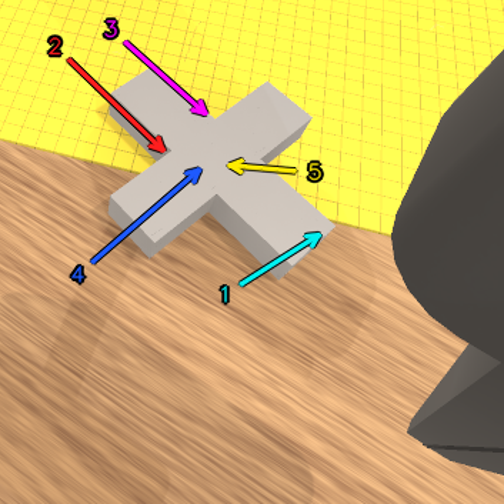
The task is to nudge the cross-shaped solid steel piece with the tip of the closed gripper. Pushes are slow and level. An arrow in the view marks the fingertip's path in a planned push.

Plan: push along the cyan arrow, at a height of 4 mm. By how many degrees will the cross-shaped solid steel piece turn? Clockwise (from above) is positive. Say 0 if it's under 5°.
-25
